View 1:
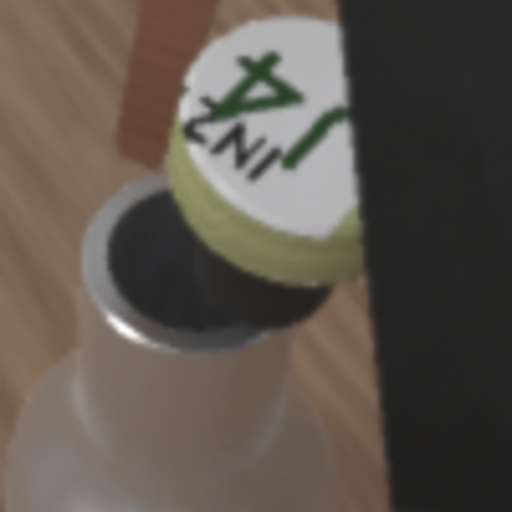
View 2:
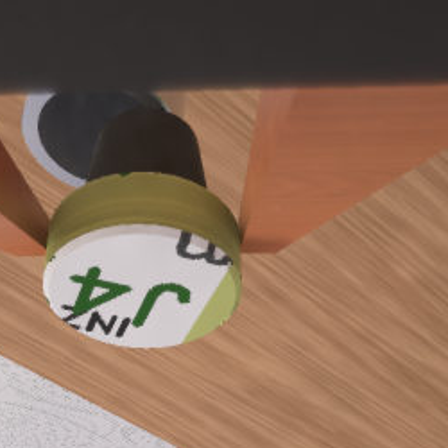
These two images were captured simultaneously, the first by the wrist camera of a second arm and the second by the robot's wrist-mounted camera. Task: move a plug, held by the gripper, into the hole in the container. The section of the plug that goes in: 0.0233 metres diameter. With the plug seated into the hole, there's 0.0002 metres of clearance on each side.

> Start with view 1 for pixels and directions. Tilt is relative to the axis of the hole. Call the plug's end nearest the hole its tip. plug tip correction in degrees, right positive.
6
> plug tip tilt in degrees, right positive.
-6
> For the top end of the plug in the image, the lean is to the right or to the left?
right
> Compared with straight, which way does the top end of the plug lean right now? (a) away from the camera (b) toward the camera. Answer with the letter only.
b
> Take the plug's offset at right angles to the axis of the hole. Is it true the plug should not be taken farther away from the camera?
No
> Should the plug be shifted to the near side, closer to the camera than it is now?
No
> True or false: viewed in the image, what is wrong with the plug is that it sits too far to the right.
True
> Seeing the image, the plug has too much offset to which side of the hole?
The right
